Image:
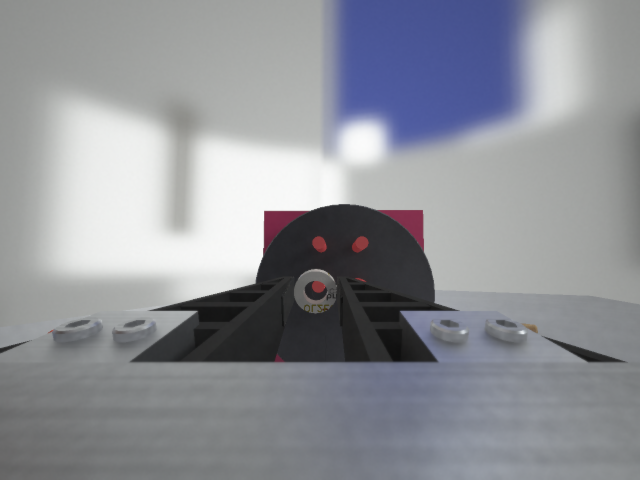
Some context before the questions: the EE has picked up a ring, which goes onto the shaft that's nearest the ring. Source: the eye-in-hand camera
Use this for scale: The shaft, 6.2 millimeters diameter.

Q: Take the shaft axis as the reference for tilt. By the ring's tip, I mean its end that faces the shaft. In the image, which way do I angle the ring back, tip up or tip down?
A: Tip down
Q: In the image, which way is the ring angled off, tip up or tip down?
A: Tip up
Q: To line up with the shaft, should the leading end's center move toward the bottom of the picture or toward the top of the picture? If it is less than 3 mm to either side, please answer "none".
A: none
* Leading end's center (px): (316, 289)
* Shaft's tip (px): (318, 286)
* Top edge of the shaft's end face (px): (318, 279)
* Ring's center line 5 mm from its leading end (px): (315, 292)
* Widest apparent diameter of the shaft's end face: 13 px
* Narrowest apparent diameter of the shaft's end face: 13 px
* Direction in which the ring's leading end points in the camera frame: [0.00, -0.13, 0.99]
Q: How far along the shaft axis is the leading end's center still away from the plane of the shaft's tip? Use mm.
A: Unclear when looking along the axis: roughly 5 to 17 mm. A look from the side would help.
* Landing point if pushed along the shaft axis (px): (317, 288)
